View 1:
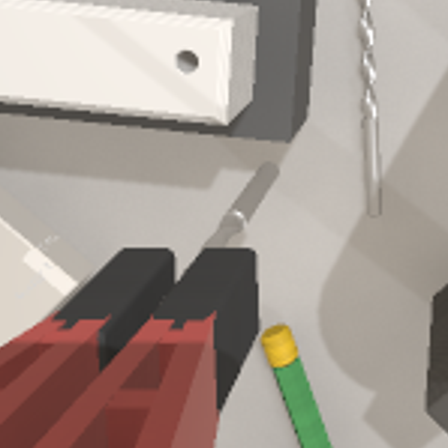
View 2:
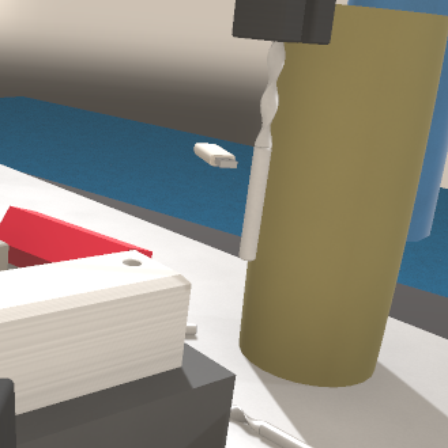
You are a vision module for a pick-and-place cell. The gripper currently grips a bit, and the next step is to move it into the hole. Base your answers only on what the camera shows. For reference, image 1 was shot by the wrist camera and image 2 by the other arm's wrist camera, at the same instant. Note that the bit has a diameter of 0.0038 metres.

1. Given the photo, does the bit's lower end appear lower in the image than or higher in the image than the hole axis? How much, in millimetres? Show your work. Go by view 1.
Leading end at (269, 170), hole at (186, 62)
Gap along the axis ≈ 4.8 mm
Pushed straight in, it lands at (274, 162)
Its miss has a component of 100.9 px down in the image
Scale that way ≈ 4.9 px/mm
Offset = 100.9 / 4.9 = 20.6 mm
Answer: lower, 20.6 mm
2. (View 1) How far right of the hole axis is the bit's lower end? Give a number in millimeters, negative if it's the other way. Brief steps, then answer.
Leading end at (269, 170), hole at (186, 62)
Gap along the axis ≈ 4.8 mm
Pushed straight in, it lands at (274, 162)
Its miss has a component of 83.1 px right
Scale that way ≈ 5.08 px/mm
Offset = 83.1 / 5.08 = 16.4 mm
Answer: 16.4
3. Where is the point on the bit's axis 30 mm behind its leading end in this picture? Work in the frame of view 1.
(227, 231)
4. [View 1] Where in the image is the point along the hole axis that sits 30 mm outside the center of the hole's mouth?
(126, 98)
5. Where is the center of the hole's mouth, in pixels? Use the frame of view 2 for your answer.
(132, 262)
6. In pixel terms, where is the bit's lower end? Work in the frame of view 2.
(246, 258)
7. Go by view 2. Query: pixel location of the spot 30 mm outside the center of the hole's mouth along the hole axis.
(144, 137)
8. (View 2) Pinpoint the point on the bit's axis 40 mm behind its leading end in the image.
(272, 84)
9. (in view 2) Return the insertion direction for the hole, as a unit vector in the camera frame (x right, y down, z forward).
[-0.10, 0.96, 0.28]
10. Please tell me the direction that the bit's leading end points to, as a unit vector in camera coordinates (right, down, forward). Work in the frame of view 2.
[-0.10, 0.96, 0.28]
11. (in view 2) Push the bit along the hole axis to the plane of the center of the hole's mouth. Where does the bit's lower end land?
(244, 278)
